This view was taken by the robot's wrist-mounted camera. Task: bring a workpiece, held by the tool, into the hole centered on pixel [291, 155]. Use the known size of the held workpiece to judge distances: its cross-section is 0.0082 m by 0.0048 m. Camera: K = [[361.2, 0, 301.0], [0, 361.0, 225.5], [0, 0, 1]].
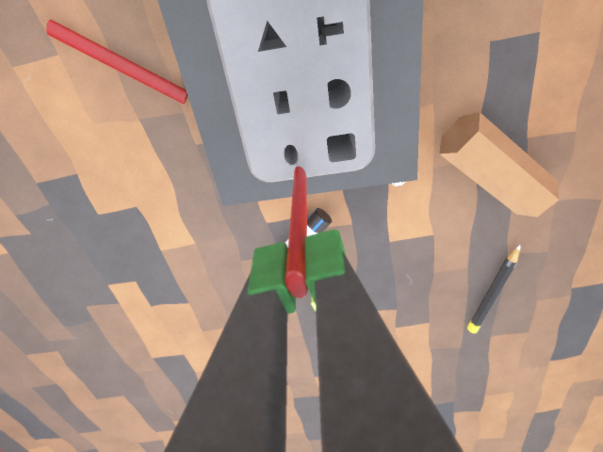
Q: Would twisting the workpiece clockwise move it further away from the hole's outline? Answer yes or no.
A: No
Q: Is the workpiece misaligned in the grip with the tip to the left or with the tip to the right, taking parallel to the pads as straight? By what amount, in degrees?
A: 1° left
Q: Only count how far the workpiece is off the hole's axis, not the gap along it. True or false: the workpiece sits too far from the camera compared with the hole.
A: True
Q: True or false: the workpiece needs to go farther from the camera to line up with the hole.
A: False
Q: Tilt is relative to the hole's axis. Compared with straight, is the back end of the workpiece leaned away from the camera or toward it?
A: Toward the camera
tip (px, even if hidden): (300, 175)
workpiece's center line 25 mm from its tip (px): (299, 199)
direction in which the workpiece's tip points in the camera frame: [0.01, -0.47, 0.88]
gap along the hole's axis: 3.4 mm
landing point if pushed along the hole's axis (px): (300, 171)
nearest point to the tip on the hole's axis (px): (290, 158)
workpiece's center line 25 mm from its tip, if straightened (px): (300, 206)
